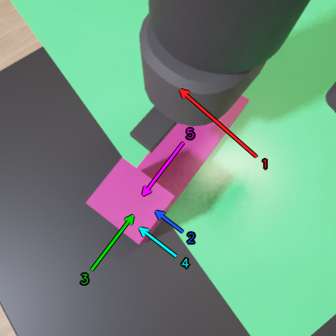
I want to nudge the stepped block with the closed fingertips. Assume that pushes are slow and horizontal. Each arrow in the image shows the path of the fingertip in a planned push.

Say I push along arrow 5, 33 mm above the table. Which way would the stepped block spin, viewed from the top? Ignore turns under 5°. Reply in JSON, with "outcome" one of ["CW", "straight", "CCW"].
{"outcome": "straight"}
